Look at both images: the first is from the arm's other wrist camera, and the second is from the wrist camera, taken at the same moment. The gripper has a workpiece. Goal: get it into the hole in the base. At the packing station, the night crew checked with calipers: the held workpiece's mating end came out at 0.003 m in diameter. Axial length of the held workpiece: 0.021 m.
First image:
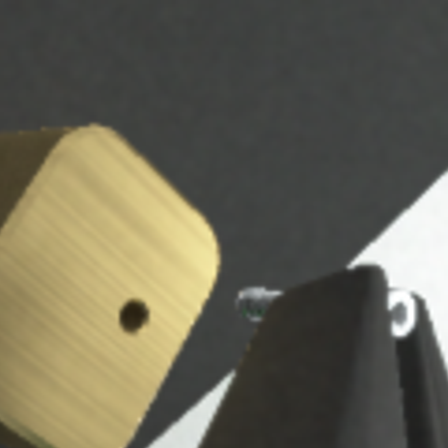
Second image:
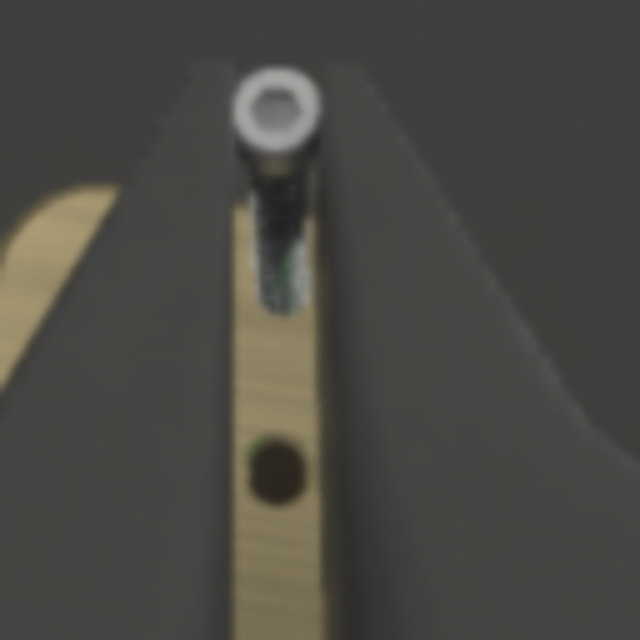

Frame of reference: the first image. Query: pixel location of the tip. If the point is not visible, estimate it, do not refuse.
(246, 303)
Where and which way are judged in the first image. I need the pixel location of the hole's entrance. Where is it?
(134, 317)
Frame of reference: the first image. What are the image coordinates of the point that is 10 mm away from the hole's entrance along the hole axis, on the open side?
(190, 324)
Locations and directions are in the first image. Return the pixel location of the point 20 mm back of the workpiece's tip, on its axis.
(392, 313)
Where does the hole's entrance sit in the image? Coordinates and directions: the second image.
(277, 470)
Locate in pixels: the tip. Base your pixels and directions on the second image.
(282, 291)
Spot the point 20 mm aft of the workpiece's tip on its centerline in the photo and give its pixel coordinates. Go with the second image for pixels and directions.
(275, 118)
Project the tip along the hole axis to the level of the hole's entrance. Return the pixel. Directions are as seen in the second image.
(279, 416)
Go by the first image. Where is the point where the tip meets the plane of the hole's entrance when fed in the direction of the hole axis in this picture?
(144, 293)
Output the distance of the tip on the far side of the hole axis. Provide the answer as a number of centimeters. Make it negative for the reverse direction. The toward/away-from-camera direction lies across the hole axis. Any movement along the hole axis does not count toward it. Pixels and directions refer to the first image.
0.11
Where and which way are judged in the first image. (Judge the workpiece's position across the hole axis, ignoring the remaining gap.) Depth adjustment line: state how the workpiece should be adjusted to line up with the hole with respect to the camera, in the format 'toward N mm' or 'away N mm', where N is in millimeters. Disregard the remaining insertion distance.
toward 1.1 mm
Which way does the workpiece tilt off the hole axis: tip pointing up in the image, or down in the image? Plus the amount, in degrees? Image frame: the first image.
down, 0.5°
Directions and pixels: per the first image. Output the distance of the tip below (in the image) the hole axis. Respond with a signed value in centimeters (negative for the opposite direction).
-0.28
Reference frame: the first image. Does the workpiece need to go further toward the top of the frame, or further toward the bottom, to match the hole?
Further toward the bottom
